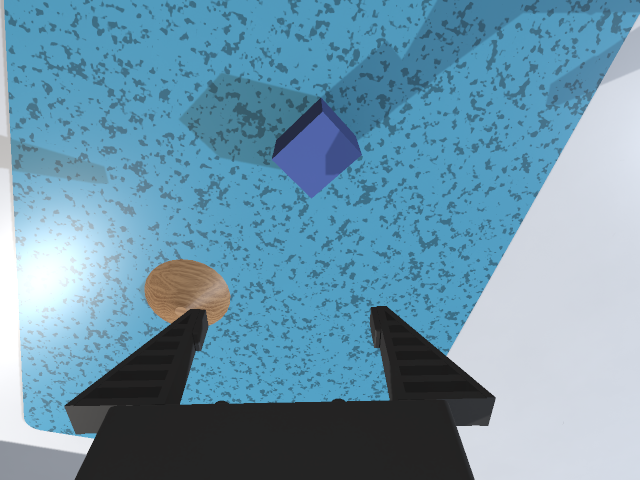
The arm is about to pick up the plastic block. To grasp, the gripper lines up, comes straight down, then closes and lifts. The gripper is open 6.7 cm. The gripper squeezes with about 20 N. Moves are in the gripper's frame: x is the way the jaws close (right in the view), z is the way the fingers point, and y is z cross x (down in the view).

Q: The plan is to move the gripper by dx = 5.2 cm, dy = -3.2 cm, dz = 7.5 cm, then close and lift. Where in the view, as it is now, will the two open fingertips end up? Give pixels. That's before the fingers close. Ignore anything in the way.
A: (328, 178) and (454, 176)

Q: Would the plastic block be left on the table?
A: Yes.

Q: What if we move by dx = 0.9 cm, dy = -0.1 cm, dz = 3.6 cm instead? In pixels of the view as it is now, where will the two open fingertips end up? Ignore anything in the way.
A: (241, 269) and (380, 267)

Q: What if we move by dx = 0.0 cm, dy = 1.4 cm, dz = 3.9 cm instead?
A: (226, 290) and (359, 288)

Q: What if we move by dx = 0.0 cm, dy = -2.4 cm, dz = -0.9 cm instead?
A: (194, 280) and (375, 278)
